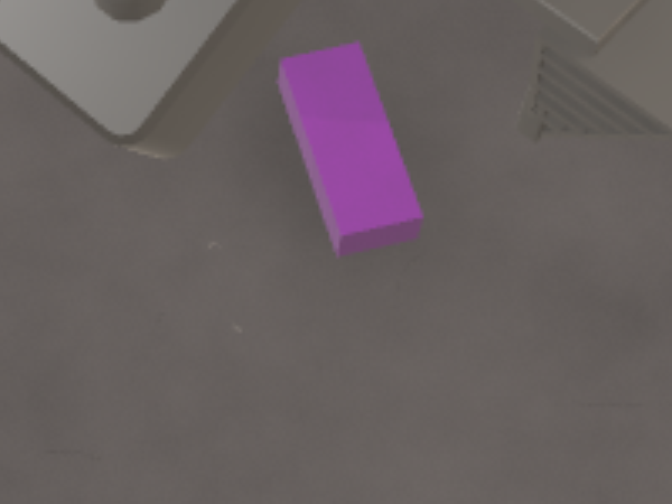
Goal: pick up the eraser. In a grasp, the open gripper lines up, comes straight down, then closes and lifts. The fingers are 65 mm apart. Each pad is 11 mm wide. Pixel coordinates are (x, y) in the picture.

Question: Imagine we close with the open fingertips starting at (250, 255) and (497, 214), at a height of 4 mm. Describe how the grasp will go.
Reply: It's held firmly, and lifts cleanly.
